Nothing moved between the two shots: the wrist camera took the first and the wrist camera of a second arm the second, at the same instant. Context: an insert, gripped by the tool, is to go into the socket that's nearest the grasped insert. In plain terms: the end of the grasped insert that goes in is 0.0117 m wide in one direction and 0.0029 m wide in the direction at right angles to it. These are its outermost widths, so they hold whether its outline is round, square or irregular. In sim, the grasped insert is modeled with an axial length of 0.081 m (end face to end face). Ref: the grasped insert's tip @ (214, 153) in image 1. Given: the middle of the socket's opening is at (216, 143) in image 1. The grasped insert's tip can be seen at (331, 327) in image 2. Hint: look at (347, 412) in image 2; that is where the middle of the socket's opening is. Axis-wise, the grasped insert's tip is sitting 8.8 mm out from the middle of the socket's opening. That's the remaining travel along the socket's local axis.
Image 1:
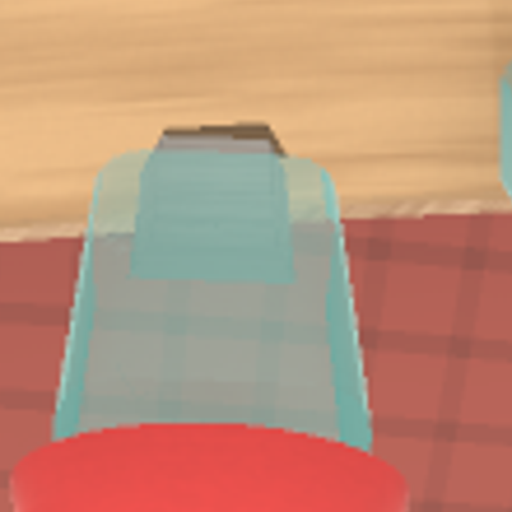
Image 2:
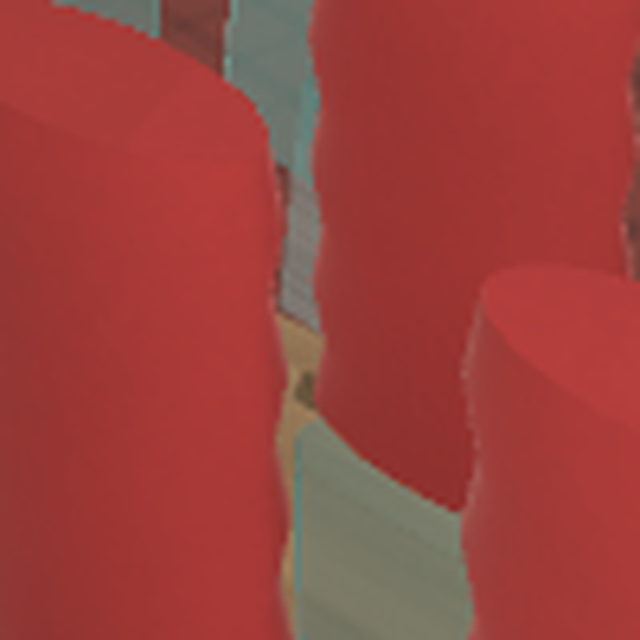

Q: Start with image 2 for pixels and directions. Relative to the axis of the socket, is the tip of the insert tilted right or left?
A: Left
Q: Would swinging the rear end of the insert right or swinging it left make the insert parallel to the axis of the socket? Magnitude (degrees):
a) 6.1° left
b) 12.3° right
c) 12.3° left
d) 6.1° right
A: a
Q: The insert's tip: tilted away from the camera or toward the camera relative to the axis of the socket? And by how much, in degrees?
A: Toward, 5.4°
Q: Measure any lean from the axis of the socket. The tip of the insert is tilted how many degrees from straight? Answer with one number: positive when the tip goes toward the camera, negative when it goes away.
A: +5.4°
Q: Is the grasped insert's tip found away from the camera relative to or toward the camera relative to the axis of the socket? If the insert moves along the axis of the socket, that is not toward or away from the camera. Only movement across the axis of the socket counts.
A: Toward
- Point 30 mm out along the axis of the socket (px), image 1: (216, 263)
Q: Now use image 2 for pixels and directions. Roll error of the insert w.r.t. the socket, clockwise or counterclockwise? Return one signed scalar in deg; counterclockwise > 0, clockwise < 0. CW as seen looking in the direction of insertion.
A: -6.3
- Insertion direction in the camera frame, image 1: [0.01, -0.51, 0.86]
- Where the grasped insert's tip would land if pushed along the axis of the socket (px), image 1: (214, 125)
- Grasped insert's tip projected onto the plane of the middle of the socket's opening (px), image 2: (332, 422)
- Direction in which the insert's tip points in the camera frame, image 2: [-0.14, 0.92, 0.36]
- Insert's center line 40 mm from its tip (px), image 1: (210, 441)
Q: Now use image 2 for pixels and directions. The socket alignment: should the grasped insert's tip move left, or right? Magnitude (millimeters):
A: Right, 1 mm
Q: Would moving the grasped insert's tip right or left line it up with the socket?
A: Right
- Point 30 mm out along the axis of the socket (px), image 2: (344, 72)
